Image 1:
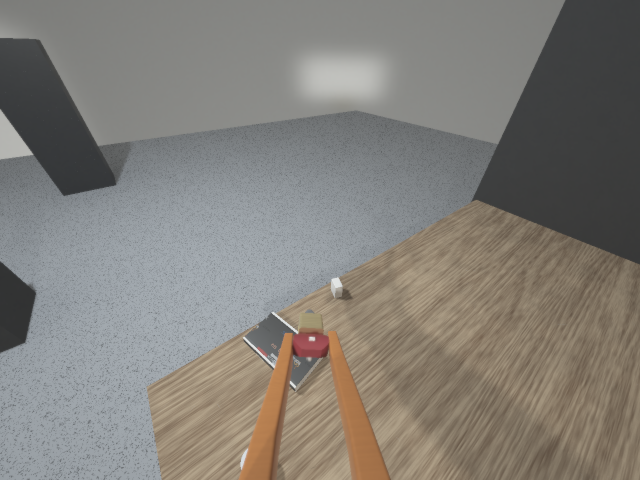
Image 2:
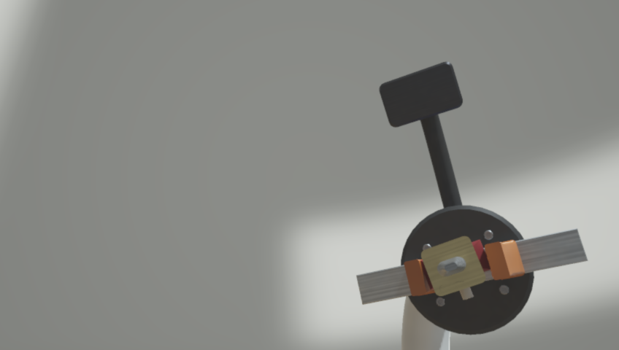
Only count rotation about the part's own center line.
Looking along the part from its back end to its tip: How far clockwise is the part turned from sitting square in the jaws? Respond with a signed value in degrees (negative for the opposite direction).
7.2
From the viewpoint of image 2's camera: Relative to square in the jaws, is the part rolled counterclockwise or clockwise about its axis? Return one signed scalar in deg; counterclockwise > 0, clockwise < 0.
7.2
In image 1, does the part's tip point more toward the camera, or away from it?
away
